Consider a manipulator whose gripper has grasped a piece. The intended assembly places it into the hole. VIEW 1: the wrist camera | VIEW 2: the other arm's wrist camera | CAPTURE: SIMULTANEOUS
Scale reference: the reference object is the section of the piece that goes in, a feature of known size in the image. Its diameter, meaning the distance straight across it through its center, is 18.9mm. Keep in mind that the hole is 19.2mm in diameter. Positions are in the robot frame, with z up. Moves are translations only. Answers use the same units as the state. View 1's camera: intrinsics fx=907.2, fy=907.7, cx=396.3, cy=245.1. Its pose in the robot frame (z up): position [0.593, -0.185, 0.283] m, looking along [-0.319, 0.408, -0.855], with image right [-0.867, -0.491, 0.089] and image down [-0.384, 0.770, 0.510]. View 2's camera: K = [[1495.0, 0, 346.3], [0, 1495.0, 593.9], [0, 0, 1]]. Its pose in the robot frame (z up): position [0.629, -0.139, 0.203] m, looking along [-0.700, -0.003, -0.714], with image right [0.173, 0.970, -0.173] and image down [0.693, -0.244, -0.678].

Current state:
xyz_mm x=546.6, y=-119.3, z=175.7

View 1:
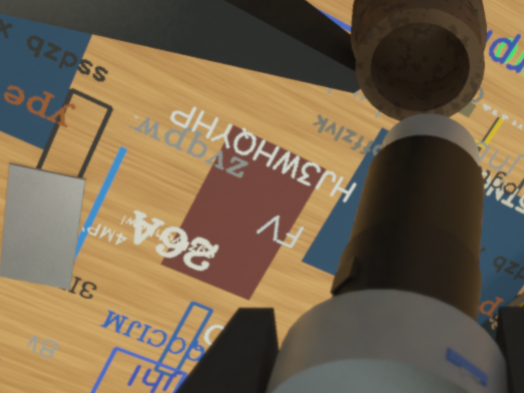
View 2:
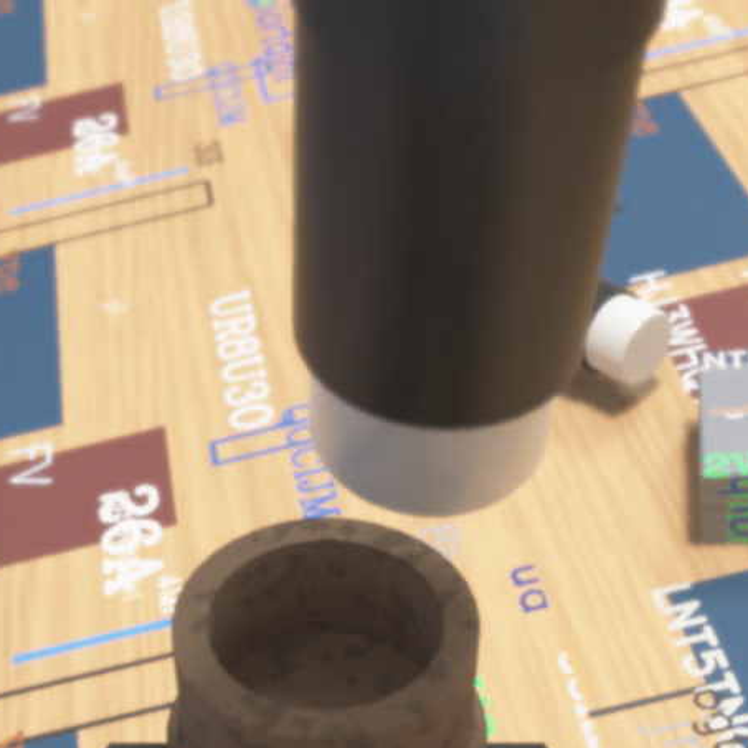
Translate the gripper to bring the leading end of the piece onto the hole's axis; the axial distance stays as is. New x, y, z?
x=554.2, y=-128.7, z=177.4

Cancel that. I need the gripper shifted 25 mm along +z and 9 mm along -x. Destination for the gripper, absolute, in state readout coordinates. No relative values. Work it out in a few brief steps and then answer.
Now at x=546.6, y=-119.3, z=175.7
Move by x=-9.0, y=0.0, z=25.0
x: 546.6 - 9.0 = 537.6
y: -119.3 + 0.0 = -119.3
z: 175.7 + 25.0 = 200.7
=> x=537.6, y=-119.3, z=200.7
